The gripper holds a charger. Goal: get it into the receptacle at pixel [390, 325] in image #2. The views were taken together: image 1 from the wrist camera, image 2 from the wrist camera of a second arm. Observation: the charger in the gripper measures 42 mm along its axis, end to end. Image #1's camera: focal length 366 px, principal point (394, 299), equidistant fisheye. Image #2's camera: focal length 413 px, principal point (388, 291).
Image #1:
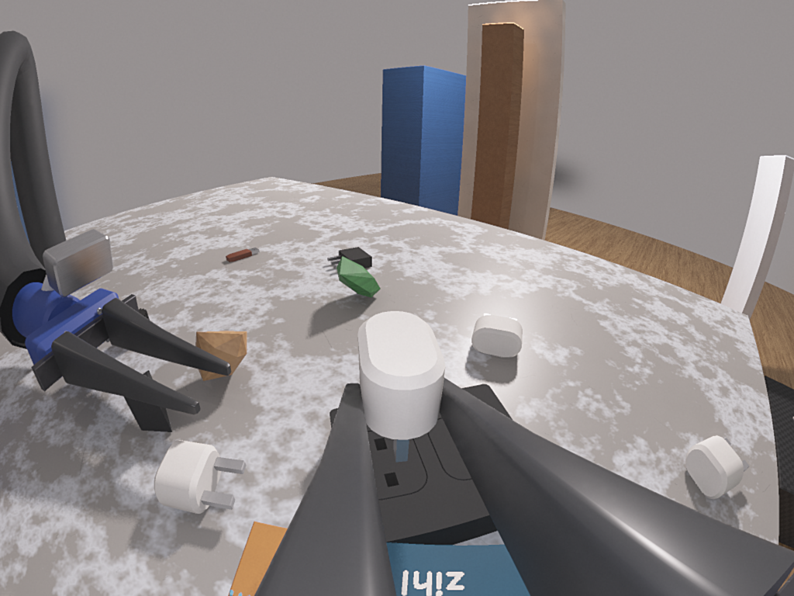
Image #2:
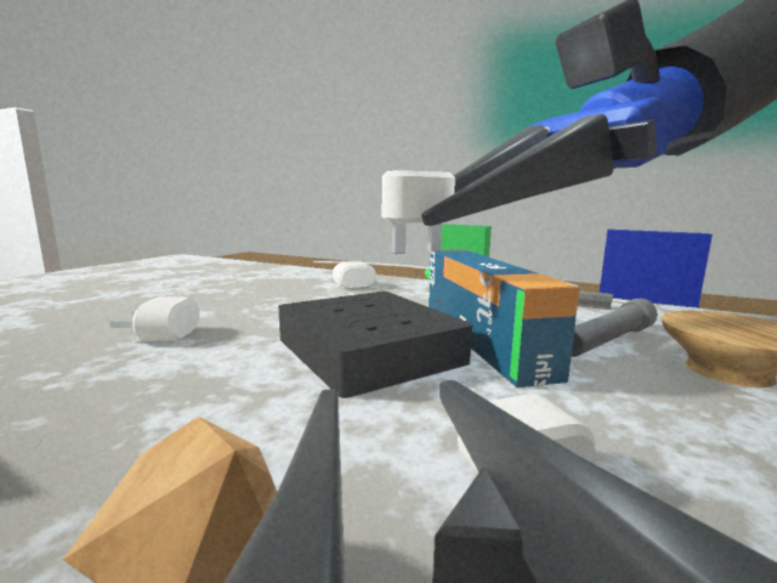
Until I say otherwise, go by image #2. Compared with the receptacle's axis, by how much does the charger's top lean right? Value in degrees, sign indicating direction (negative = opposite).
0
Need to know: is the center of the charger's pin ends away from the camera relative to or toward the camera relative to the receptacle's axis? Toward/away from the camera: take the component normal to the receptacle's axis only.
away
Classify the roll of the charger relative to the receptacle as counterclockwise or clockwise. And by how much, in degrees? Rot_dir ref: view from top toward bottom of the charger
clockwise, 7 degrees
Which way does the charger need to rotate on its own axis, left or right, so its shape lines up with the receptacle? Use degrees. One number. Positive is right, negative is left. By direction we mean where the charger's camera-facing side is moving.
7
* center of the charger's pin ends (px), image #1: (395, 432)
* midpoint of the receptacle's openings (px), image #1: (385, 461)
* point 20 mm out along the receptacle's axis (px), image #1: (386, 434)
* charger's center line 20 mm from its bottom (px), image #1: (397, 393)
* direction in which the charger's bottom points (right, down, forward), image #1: [-0.02, 0.88, 0.47]
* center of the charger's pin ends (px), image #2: (416, 252)
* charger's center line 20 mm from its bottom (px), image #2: (417, 215)
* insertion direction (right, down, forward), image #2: [-0.01, 0.97, 0.23]
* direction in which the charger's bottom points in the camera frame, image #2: [-0.01, 0.97, 0.23]
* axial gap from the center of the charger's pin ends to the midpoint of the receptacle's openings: 39.0 mm
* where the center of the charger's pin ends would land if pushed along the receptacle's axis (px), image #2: (414, 321)
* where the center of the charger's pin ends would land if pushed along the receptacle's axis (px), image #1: (393, 488)
